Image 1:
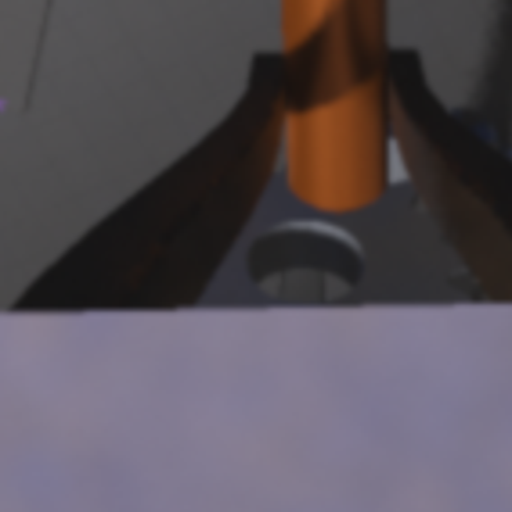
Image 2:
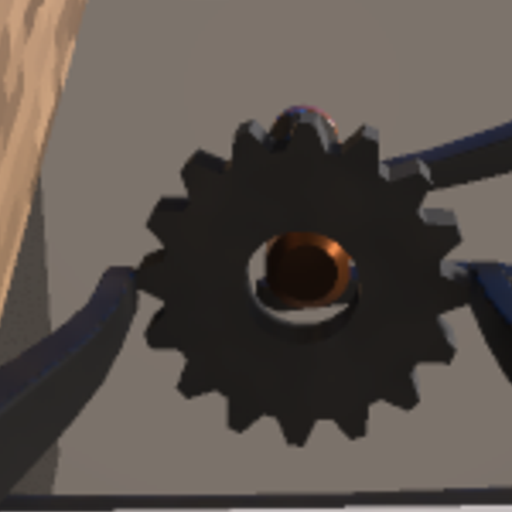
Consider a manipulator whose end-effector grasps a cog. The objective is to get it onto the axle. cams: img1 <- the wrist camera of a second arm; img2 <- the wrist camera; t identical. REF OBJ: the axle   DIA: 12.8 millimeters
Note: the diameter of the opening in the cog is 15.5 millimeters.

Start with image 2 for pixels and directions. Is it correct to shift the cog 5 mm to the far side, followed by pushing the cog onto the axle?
No. Swing the cog's rear end 4° right and 3° to the far side, pivoting on its leading end. Then make that move, and push it straight on.
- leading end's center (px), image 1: [305, 261]
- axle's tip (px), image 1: [339, 190]
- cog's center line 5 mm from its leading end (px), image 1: [304, 290]
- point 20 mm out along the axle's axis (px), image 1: [342, 315]
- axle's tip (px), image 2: [307, 273]
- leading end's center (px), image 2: [304, 269]
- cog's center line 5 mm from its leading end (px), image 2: [302, 280]
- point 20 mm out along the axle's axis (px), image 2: [309, 325]
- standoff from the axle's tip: 11 mm
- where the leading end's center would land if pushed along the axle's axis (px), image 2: [303, 243]
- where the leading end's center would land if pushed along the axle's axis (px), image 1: [302, 189]
